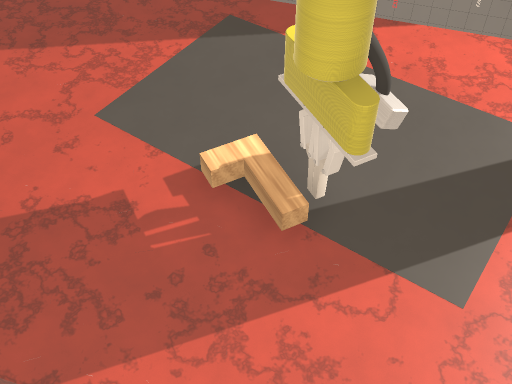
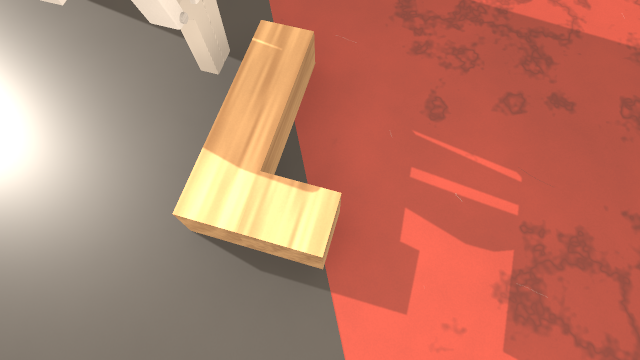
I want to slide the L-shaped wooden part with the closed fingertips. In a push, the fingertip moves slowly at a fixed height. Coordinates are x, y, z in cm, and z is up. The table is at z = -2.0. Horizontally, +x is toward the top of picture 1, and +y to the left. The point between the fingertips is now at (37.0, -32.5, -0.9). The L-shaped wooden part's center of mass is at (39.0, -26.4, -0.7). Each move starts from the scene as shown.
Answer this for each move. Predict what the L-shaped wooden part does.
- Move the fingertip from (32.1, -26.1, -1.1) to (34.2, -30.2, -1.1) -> It slides, and turns counterclockwise by about 15° (seen from above).
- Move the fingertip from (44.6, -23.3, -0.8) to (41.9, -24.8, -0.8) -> It slides along with almost no turn.
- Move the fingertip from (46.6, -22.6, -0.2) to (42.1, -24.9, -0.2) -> It slides along with almost no turn.
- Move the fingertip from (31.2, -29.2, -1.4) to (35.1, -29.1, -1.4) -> It slides, and turns counterclockwise by about 10° (seen from above).
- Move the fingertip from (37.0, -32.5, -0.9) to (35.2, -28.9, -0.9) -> It slides, and turns clockwise by about 20° (seen from above).
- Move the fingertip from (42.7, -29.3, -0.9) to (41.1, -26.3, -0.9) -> It slides, and turns counterclockwise by about 15° (seen from above).
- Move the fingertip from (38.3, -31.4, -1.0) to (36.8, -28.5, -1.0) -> It slides, and turns clockwise by about 15° (seen from above).
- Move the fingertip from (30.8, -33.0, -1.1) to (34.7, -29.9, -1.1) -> It slides along with almost no turn.
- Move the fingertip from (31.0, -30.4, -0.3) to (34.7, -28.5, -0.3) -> It slides along with almost no turn.
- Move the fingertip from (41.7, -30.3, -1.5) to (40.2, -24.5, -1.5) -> It slides, and turns counterclockwise by about 25° (seen from above).
